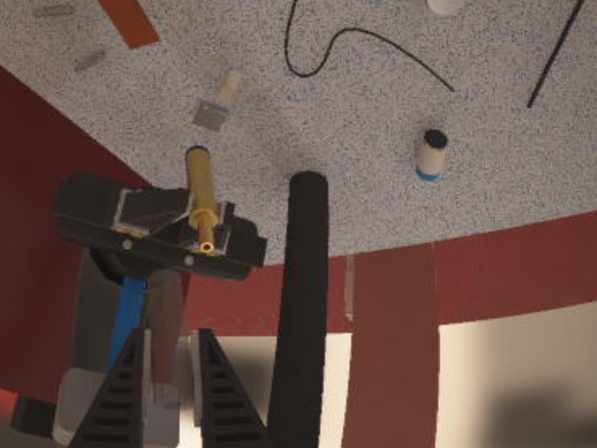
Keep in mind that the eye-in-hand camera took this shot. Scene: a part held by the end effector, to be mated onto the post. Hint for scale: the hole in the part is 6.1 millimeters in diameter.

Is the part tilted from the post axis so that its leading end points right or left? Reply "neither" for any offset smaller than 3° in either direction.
left
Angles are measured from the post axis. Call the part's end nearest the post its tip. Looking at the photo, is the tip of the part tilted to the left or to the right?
To the left.
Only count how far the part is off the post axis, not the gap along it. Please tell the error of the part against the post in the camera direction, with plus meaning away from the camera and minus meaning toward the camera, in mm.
+4 mm
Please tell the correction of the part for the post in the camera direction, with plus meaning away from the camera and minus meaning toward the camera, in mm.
-4 mm
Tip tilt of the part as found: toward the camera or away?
As found, the tip is tilted 2° toward the camera.
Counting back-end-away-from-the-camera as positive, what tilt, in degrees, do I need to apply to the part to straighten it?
-2 degrees
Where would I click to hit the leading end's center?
(164, 279)
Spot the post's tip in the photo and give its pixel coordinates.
(206, 247)
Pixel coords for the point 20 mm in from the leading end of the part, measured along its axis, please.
(168, 330)
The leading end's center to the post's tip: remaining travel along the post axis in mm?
10 mm
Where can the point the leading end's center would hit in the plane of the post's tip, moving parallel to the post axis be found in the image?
(164, 258)
